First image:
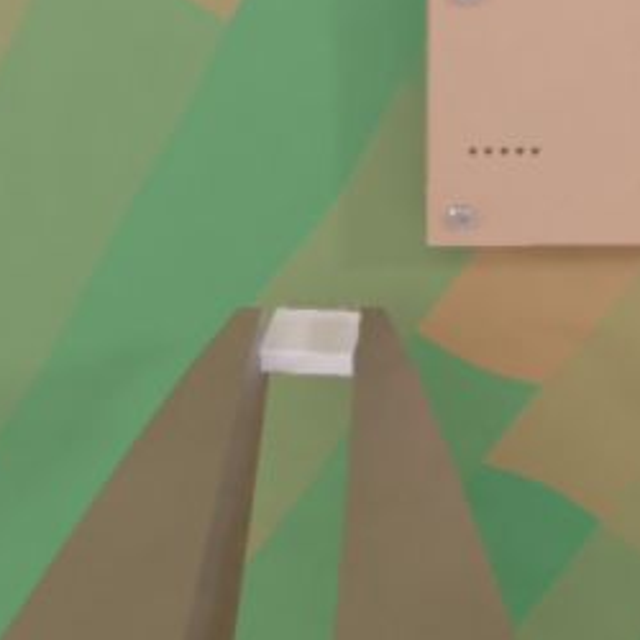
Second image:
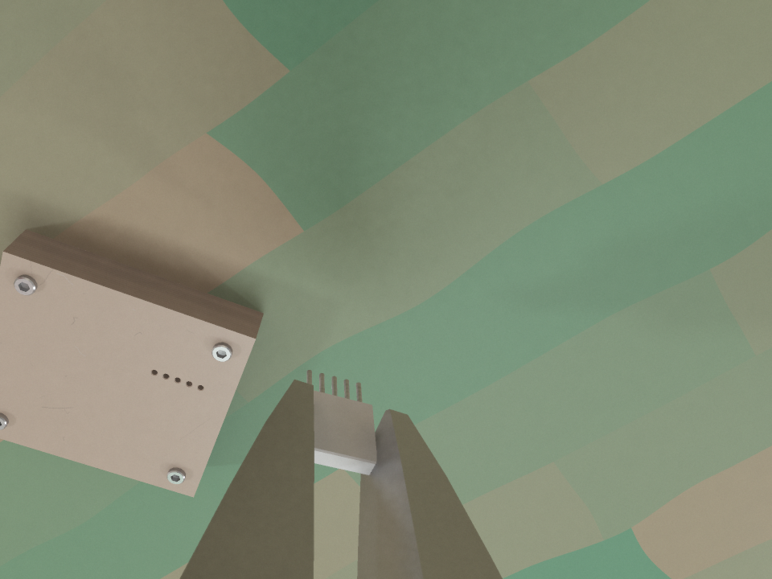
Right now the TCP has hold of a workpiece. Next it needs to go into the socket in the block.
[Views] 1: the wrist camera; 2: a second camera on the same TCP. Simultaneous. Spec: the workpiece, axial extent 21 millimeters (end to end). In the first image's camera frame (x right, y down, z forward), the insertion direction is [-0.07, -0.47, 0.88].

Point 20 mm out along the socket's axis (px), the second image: (150, 442)
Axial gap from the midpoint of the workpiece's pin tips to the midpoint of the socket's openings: 10.6 mm
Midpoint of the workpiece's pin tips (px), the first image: (328, 302)
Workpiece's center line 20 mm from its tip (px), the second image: (336, 455)
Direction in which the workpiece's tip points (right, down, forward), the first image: [0.05, -0.42, 0.91]
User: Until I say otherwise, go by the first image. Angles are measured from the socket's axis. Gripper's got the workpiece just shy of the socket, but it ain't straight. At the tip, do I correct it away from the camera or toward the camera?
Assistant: Toward
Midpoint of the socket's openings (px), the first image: (504, 151)
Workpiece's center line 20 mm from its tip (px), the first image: (307, 359)
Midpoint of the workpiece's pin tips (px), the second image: (334, 378)
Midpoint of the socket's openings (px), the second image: (177, 380)
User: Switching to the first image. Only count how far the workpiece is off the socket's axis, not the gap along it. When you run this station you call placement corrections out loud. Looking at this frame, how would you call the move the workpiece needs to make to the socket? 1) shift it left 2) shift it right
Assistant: 2
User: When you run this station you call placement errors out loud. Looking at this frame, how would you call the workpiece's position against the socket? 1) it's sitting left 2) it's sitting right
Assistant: 1
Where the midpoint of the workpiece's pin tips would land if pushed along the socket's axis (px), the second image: (338, 347)
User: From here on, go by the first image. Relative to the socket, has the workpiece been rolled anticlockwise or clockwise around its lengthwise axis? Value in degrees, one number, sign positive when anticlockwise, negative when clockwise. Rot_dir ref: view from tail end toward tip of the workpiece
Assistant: 0
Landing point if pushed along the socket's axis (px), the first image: (329, 272)
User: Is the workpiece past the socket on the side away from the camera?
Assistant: Yes
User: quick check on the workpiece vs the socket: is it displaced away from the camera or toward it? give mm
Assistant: away from the camera, 18.5 mm
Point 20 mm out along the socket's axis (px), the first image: (518, 201)
